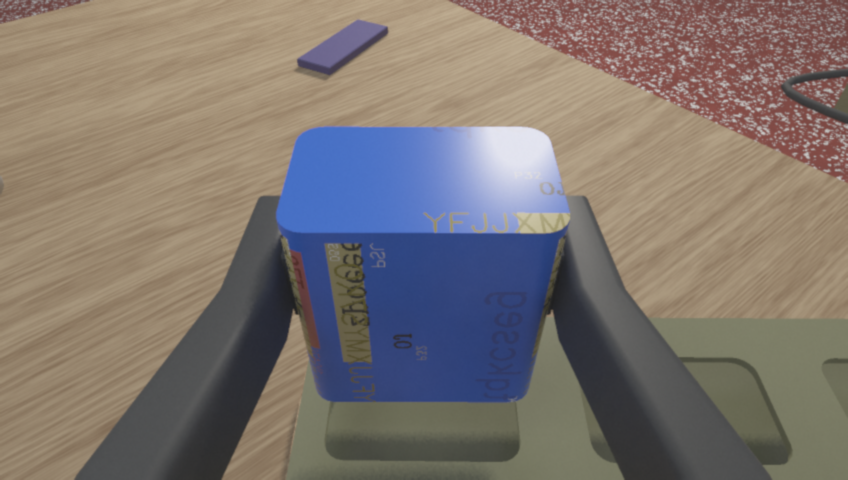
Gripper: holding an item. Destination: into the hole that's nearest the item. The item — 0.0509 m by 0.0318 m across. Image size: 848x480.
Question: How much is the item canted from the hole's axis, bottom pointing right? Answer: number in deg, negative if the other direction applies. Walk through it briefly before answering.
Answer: Bottom at (422, 345)
50 mm back along its center line: (423, 191)
If it were straight, that would be at (418, 190)
The difference has a component of 4.4 px right
At about 5.22 px/mm, that's 4.4 / 5.22 = 0.8 mm
Its upper end leans asin(0.8 / 50) = 1° that way, so its bottom points left
Answer: -1

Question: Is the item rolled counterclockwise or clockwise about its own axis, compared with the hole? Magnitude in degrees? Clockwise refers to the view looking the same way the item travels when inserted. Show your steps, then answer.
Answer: Across its bottom, its midline runs from (321, 345) to (523, 345)
Matched to the hole, that would run from (321, 344) to (523, 347)
So it's rolled about 1° counterclockwise
Answer: Counterclockwise, 1°

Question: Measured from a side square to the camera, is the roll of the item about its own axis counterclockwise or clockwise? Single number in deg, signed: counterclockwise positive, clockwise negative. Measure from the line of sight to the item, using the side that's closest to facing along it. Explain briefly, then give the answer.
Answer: Across its bottom, its midline runs from (321, 345) to (523, 345)
Square to the camera, that would run from (321, 345) to (523, 346)
So it's rolled about 0°
Answer: 0

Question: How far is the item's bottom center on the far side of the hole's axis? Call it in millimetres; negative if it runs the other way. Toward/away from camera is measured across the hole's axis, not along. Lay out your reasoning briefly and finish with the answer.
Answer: Bottom at (422, 345), hole at (422, 404)
Gap along the axis ≈ 23.9 mm
Pushed straight in, it lands at (423, 396)
Its miss has a component of 7.8 px to the far side
Scale that way ≈ 3.19 px/mm
Offset = 7.8 / 3.19 = 2.4 mm
Answer: 2.4

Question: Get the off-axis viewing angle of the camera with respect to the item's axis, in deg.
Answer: 36°

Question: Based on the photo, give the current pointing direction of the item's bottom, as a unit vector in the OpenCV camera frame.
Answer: [0.00, 0.71, 0.70]
